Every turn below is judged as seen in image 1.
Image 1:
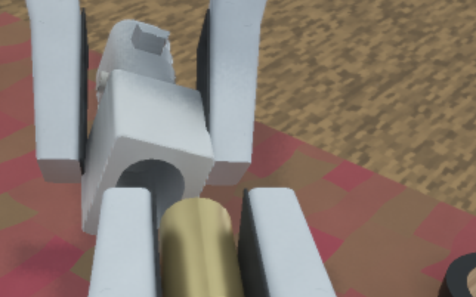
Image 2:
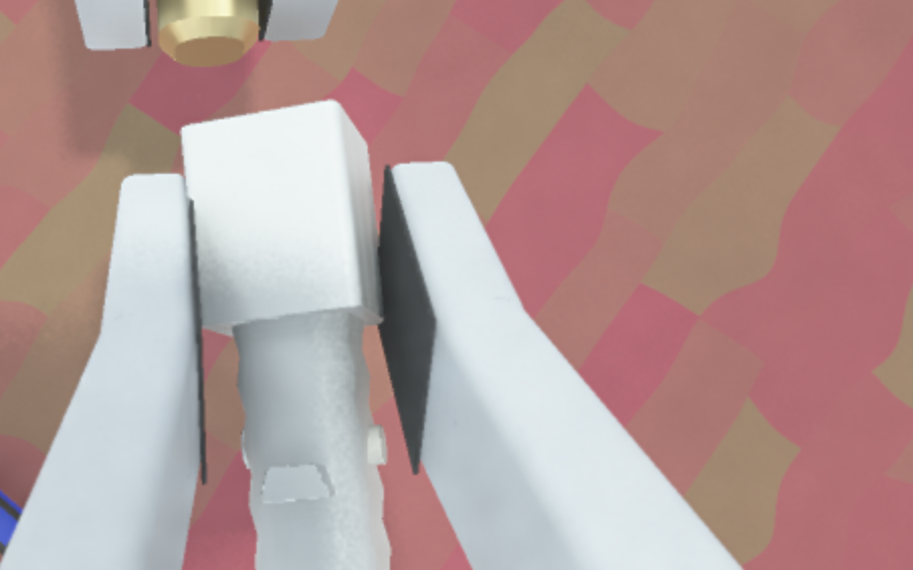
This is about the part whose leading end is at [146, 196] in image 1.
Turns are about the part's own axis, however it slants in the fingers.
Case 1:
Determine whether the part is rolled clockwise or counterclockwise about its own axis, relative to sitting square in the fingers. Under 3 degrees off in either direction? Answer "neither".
Clockwise

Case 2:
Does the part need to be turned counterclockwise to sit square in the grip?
Yes
